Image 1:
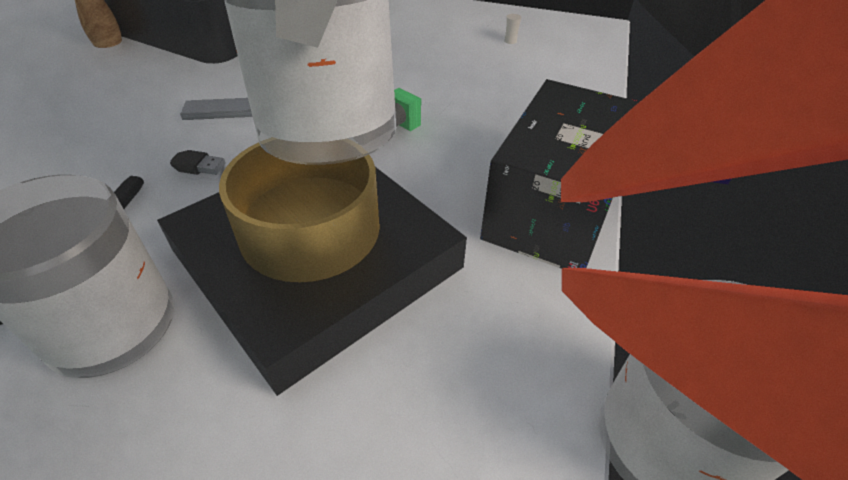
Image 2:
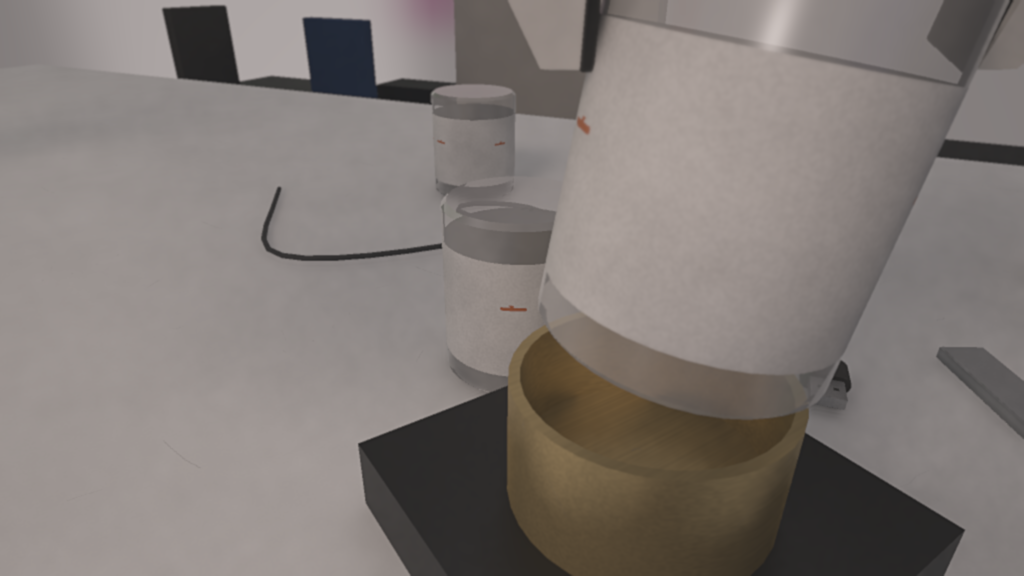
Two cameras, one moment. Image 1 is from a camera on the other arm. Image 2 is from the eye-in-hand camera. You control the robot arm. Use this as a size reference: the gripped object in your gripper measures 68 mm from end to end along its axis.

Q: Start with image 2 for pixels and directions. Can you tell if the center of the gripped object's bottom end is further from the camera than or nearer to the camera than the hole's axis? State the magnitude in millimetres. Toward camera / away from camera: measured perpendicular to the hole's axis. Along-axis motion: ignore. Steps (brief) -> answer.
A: Image 2: lower end at [675, 335], hole at [652, 376]
Image 1: lower end at [329, 134], hole at [298, 175]
Let g be the gap along the axis, d the offset away from image 2's camera, and s the offset to the right in image 2
s ≈ 3.6 mm
In image 2 it looks 8.6 mm out along the axis: 0.83 g + 0.55 d - 0.01 s = 8.6
In image 1 it looks 15.4 mm across the axis (right is positive): -0.9 d + 0.44 s = 15.4
Solving: g = 20.6 mm, d = -15.4 mm
Answer: 15.4 mm nearer

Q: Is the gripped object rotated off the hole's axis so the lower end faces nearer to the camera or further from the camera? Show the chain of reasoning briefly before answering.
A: If it were straight, the gripped object would be seen about 60° from end-on
It's seen about 64° from end-on
Its top leans 64 - 60 = 4° further from the camera, so its lower end points nearer to the camera
Answer: Nearer

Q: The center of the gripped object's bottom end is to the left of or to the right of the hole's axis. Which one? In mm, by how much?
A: 3.6 mm right

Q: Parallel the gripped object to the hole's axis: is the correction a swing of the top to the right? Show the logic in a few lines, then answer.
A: Lower end at [675, 335]
50 mm back along its center line: [761, 74]
If it were straight, that would be at [714, 70]
The difference has a component of 48.4 px to the right
At about 6.43 px/mm, that's 48.4 / 6.43 = 7.5 mm
Its top leans asin(7.5 / 50) = 9° that way, so its lower end points to the left
Answer: No
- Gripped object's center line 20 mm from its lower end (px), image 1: [322, 87]
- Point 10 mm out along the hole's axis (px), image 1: [295, 156]
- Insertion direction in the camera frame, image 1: [-0.01, 0.69, 0.72]
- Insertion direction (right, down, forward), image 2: [-0.01, 0.89, 0.45]
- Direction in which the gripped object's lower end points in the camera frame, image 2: [-0.17, 0.89, 0.43]
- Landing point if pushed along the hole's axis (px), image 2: [663, 419]
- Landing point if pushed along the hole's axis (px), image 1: [334, 173]

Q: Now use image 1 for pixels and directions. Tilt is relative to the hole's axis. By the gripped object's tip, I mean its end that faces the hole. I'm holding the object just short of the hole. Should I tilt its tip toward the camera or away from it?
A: Away from the camera.

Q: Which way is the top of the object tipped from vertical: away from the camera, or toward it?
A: away
